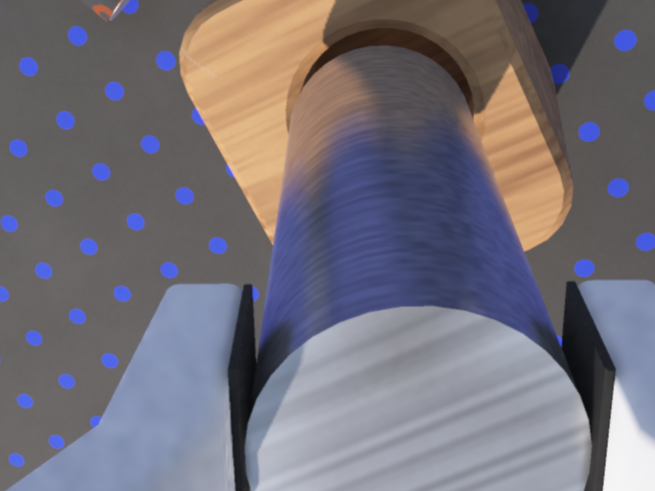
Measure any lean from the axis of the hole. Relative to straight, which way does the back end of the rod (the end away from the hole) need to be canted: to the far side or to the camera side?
Far side
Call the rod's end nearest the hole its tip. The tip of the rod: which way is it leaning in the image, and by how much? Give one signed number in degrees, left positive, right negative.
6°
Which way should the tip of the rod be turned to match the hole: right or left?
Right
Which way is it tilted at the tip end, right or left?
left
